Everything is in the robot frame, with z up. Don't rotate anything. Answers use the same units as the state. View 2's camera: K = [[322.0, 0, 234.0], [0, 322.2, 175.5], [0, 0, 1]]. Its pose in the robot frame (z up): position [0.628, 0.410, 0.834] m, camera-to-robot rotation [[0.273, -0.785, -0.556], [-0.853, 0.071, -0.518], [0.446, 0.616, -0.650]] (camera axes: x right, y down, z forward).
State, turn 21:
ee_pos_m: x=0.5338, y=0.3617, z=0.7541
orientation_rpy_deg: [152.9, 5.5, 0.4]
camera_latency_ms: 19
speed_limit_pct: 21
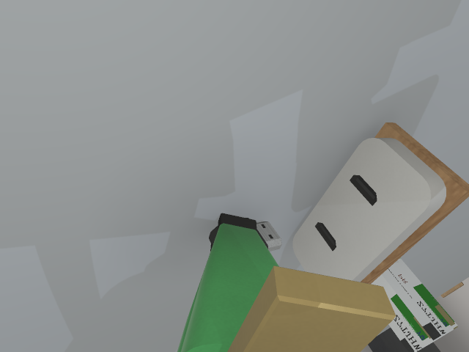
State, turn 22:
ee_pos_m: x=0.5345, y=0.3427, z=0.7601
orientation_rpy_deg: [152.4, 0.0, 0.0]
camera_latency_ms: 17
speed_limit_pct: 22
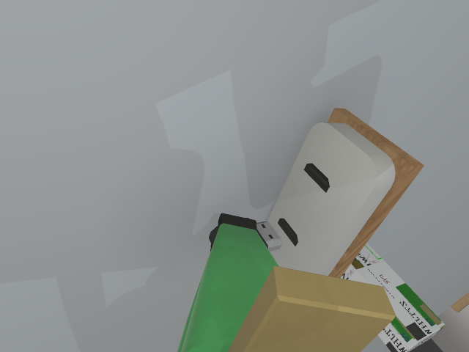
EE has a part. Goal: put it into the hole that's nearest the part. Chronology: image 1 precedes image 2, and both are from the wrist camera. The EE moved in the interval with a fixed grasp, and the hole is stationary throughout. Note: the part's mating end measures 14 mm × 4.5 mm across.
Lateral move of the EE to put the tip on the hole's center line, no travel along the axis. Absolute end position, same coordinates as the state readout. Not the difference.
x=0.5344, y=0.3427, z=0.7602
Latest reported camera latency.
17 ms
